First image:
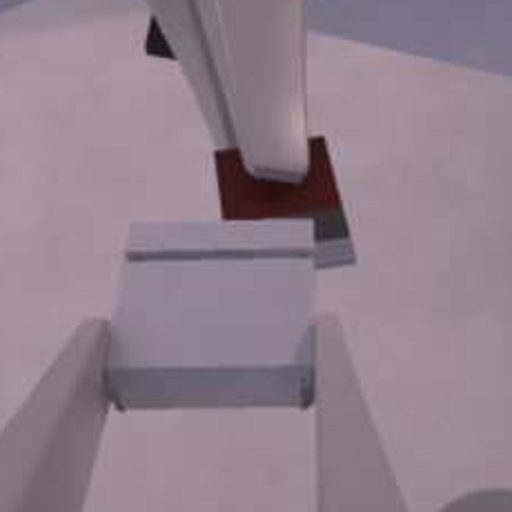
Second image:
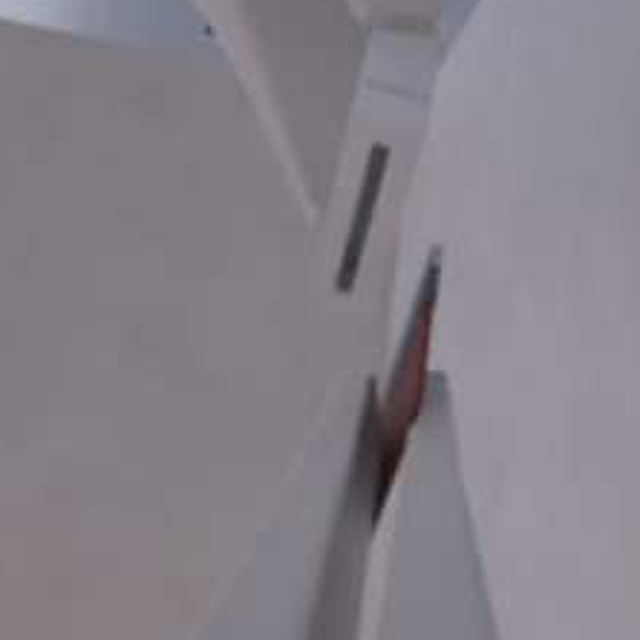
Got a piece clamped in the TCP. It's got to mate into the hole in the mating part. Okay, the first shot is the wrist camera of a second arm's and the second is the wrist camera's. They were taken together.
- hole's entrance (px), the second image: (361, 224)
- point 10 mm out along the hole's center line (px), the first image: (228, 187)
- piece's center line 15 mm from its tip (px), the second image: (399, 406)
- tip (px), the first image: (293, 270)
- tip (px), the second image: (412, 317)
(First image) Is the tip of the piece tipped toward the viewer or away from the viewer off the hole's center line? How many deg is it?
0 deg
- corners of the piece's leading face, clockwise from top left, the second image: (432, 244), (443, 247), (393, 386), (383, 383)
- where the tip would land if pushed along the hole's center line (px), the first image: (293, 278)
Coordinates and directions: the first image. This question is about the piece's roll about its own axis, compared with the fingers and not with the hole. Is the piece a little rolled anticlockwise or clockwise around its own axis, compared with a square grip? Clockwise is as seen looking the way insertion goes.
clockwise
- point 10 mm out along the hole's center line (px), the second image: (347, 289)
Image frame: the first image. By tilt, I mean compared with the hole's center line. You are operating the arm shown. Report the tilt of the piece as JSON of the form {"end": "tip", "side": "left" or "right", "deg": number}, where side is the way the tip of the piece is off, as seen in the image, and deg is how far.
{"end": "tip", "side": "right", "deg": 8}
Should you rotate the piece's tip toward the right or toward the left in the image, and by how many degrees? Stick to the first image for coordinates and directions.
Toward the left, 8°
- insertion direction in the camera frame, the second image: [0.04, -0.65, 0.76]
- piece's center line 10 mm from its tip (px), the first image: (283, 218)
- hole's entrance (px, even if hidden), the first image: (223, 240)
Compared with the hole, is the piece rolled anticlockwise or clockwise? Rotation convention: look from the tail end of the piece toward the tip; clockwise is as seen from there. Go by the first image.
clockwise
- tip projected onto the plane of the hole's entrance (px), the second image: (413, 309)
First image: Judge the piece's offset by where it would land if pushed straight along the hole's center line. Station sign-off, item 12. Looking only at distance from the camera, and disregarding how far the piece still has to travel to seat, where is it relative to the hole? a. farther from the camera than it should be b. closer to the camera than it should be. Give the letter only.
a
